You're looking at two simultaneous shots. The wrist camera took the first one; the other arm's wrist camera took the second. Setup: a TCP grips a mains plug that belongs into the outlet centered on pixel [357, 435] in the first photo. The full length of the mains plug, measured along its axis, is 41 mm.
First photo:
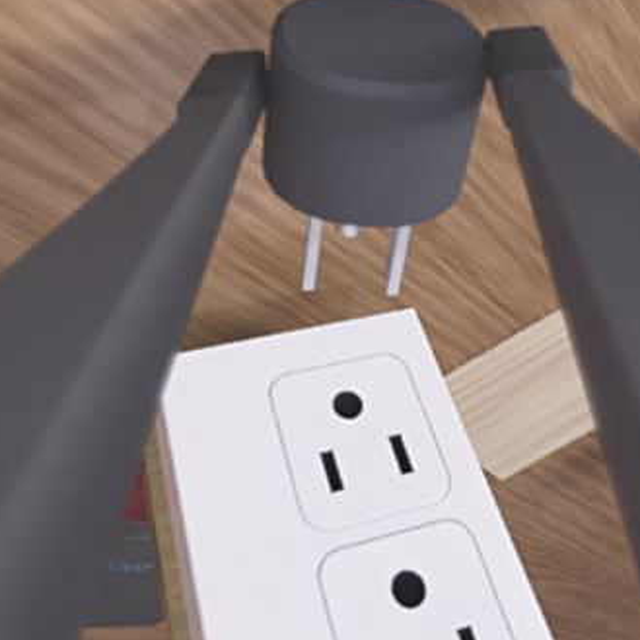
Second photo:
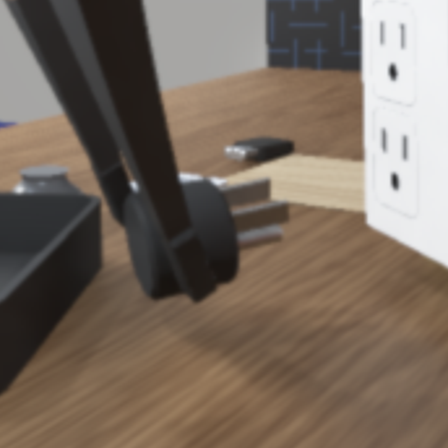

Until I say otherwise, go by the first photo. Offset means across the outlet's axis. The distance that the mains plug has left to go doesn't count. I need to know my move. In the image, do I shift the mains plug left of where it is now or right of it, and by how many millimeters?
Right of it, 9 mm

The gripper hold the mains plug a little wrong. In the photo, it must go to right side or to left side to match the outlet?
Right side

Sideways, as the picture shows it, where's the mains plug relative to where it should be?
Too far left

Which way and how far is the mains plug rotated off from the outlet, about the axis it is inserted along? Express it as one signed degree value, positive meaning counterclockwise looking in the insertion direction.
-17.2°

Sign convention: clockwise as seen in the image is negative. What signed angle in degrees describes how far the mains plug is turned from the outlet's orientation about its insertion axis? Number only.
-17.2

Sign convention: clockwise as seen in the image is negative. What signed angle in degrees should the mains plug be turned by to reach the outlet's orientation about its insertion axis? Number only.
17.2

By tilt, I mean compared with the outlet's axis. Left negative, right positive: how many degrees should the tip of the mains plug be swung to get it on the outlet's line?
-3.0°

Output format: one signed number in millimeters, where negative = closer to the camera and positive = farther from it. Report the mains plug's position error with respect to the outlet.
8

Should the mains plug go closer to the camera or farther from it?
Closer

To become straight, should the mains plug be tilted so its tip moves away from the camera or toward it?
It should be tilted so its tip moves away from the camera.

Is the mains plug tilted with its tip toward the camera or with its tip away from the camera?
It's tilted 6.2° with its tip toward the camera.

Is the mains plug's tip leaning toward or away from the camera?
It's leaning toward the camera.
